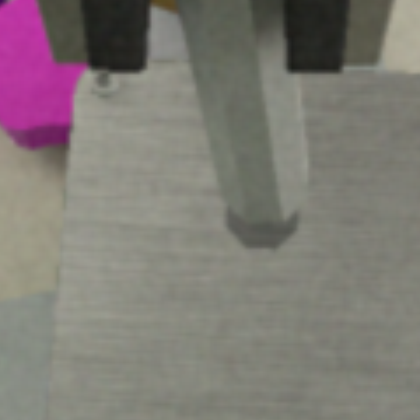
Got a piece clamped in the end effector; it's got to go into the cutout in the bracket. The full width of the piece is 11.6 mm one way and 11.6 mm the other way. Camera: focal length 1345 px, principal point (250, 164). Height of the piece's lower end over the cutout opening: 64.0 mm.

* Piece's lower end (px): (265, 185)
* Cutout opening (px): (262, 213)
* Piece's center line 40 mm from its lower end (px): (236, 13)
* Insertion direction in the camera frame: [-0.01, 0.26, 0.96]
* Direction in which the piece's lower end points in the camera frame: [0.09, 0.48, 0.87]
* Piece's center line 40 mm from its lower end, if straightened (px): (272, 91)
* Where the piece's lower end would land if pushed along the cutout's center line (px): (259, 272)
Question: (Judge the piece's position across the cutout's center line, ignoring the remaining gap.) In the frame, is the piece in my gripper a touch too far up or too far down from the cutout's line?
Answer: down
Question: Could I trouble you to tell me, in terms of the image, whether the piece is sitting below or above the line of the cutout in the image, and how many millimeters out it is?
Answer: Below, 11.1 mm
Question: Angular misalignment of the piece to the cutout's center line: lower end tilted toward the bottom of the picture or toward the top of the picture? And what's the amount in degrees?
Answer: Down, 14°
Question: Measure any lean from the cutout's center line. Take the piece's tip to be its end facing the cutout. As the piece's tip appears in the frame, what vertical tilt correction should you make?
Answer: Tip tilted up
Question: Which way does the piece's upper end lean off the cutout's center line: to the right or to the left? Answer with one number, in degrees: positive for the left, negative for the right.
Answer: 6
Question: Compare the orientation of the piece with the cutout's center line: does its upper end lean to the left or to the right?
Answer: Left
